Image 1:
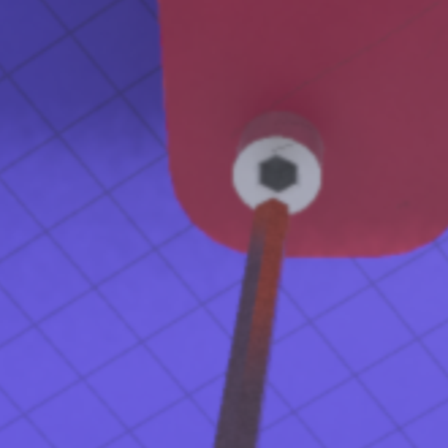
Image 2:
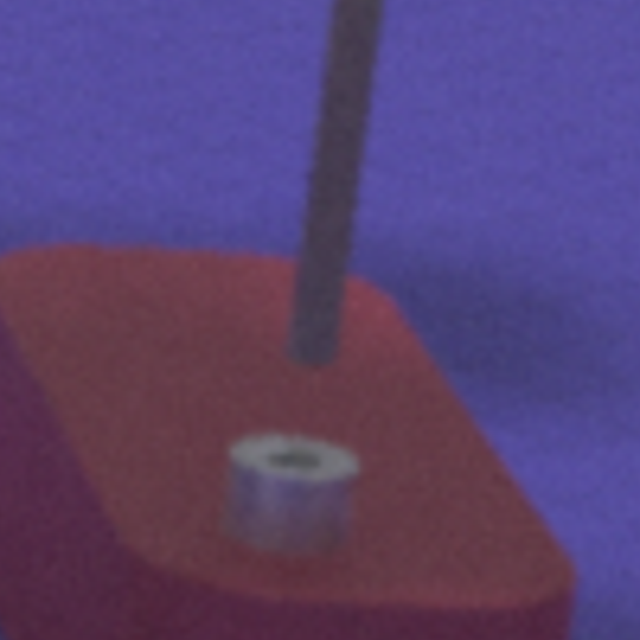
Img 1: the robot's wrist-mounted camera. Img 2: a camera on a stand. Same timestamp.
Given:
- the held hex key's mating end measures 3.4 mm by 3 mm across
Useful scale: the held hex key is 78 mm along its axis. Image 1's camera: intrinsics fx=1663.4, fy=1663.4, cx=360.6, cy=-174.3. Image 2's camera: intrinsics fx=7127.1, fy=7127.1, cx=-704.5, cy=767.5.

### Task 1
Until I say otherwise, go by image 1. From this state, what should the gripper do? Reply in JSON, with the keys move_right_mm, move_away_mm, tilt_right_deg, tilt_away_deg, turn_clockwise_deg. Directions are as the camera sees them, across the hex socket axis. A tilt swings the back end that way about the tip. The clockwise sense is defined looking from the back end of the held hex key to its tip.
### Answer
{"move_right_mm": -0.1, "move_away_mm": 0.1, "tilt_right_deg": 0, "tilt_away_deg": 0, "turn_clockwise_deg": 0}
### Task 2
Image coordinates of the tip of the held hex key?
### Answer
x=273, y=212
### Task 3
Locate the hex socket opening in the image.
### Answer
x=277, y=176
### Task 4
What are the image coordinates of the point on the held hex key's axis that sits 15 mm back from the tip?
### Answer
x=257, y=311
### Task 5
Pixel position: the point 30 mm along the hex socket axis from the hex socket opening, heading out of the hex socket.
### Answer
x=245, y=379
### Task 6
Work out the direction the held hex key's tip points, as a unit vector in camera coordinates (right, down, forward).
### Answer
[0.03, -0.31, 0.95]
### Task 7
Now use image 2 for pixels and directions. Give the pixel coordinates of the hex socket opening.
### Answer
x=294, y=457
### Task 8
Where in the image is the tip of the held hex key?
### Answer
x=310, y=360
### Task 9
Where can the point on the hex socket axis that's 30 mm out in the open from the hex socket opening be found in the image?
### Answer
x=356, y=2
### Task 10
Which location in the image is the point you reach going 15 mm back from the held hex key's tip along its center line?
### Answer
x=340, y=133
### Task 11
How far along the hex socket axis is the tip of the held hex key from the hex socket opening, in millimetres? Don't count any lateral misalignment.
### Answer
6 mm
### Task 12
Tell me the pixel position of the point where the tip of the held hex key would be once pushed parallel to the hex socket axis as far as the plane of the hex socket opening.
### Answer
x=296, y=457
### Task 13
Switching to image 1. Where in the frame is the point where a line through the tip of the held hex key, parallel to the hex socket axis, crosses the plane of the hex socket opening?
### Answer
x=278, y=175
